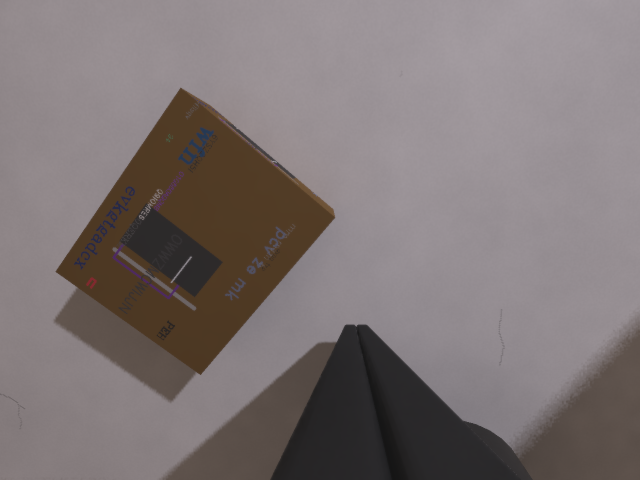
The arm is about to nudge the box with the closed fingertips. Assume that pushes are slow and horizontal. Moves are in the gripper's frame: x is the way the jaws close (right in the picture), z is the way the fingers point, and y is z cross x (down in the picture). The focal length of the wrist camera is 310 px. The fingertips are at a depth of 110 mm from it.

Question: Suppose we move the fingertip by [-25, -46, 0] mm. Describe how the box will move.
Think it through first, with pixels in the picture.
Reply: The push goes from [355, 339] to [280, 212].
In the picture, it goes mostly up.
The center of mass is at [205, 237].
The push's line passes right of the center of mass.
Pushing up, right of the center of mass, turns it counterclockwise.
Answer: It slides, and turns counterclockwise by about 25° (seen from above).
